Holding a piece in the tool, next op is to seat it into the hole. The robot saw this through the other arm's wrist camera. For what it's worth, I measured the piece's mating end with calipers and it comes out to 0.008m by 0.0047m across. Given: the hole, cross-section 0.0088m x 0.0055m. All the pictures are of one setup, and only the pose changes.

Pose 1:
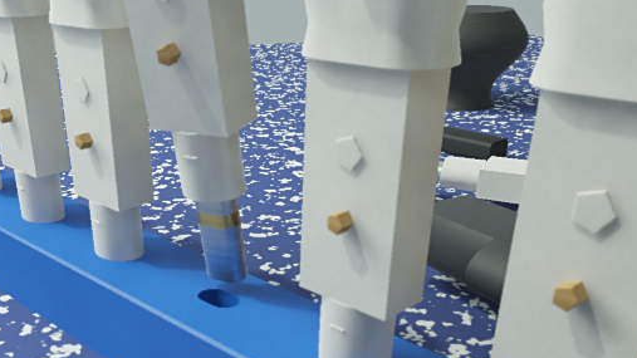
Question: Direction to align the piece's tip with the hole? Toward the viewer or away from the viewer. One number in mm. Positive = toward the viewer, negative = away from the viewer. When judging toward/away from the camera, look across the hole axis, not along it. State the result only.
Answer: +3.9
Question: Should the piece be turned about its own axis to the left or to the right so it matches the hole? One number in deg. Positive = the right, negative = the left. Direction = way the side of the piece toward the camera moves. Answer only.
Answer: -12
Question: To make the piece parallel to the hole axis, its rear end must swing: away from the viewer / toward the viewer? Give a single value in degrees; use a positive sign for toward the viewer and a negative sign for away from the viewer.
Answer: -5
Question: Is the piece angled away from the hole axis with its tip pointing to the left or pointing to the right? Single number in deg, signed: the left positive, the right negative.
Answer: -7
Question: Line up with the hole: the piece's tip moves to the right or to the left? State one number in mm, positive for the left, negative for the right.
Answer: +1.8
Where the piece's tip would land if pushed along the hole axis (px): x=228, y=288

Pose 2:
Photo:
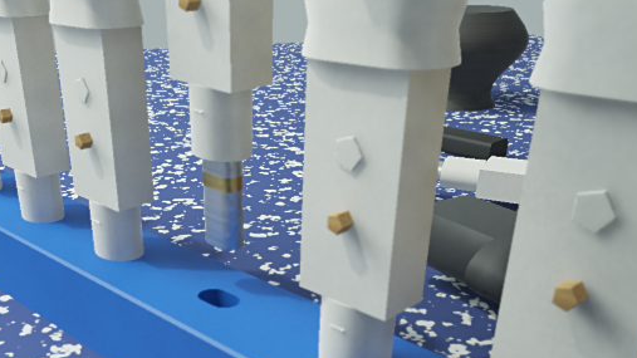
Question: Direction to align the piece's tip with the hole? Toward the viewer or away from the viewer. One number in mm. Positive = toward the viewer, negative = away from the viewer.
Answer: +5.3
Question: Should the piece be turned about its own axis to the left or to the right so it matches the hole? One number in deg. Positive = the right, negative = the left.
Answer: +3
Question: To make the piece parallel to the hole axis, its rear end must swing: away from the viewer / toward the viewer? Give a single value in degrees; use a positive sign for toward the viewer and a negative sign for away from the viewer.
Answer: -2
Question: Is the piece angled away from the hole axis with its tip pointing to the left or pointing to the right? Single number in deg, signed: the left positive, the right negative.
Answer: 0
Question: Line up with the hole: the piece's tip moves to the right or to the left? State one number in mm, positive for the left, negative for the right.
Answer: +1.3
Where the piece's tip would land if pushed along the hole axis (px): x=225, y=285
